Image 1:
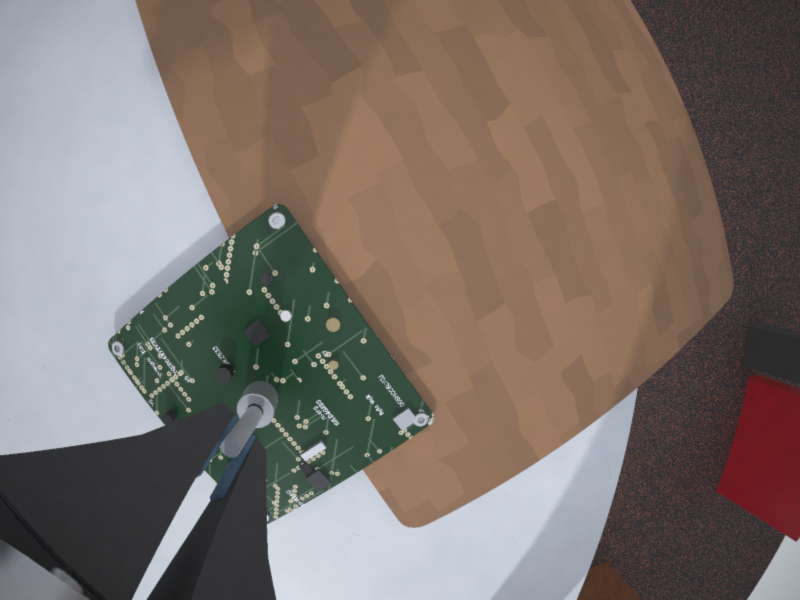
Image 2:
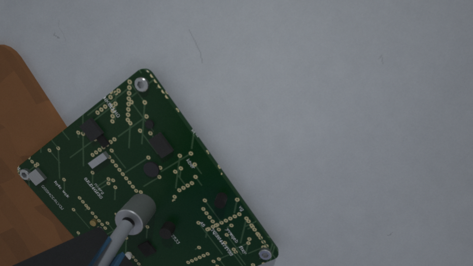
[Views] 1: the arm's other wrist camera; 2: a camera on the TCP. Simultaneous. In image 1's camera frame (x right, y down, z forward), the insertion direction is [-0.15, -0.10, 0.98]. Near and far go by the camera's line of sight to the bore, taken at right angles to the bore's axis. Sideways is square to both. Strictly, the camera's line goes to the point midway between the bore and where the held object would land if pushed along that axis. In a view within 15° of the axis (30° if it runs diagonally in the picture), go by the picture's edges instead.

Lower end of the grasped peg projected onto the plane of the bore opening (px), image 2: (128, 222)
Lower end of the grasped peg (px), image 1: (254, 413)
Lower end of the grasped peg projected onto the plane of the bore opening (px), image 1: (255, 411)
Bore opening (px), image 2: (128, 223)
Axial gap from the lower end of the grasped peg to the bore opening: 2 mm
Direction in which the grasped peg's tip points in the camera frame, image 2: [0.11, -0.39, 0.92]
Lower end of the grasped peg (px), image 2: (126, 225)
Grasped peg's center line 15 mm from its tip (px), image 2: (108, 252)
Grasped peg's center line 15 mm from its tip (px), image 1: (242, 430)
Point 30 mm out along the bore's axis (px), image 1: (237, 454)
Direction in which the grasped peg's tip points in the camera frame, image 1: [-0.08, -0.04, 1.00]
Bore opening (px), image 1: (254, 411)
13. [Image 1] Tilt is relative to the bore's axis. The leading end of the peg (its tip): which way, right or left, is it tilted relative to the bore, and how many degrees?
Right, 5°
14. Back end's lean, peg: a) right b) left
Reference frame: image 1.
b
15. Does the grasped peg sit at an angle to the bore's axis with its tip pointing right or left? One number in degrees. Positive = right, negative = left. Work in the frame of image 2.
-5
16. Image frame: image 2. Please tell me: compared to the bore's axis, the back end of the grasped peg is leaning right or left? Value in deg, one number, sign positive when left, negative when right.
-5
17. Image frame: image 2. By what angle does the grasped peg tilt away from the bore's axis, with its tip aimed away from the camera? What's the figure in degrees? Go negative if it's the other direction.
0
